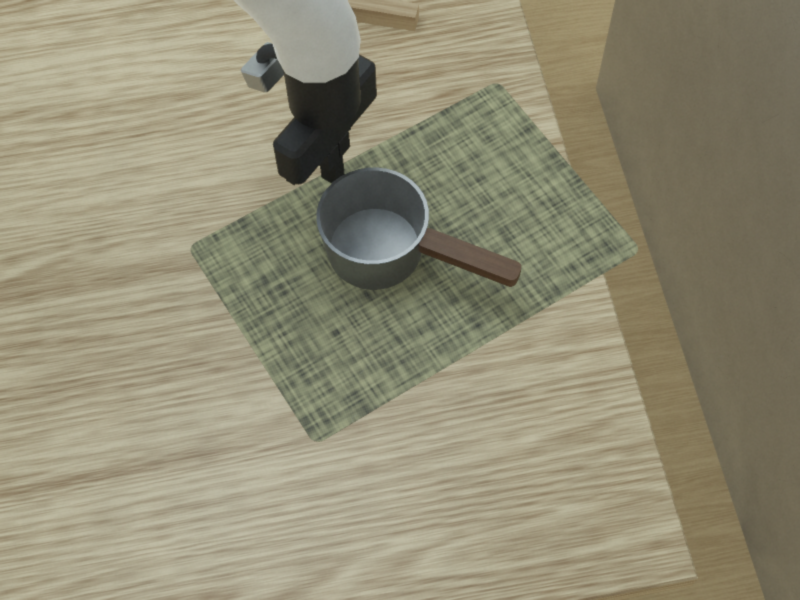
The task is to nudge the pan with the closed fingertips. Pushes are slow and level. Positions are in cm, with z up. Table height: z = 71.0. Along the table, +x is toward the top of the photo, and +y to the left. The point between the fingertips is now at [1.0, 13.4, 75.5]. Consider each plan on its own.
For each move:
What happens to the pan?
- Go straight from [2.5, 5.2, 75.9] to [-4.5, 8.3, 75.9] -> It slides along with almost no turn.
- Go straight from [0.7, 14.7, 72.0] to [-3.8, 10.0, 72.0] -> It slides along with almost no turn.
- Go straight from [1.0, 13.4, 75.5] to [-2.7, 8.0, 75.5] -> It slides, and turns clockwise by about 20° (seen from above).
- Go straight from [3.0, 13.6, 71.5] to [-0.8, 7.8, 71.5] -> It slides, and turns clockwise by about 20° (seen from above).
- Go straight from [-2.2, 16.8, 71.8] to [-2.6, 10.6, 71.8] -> It slides, and turns clockwise by about 20° (seen from above).
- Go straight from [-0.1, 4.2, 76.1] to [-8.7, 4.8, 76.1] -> It slides, and turns clockwise by about 40° (seen from above).
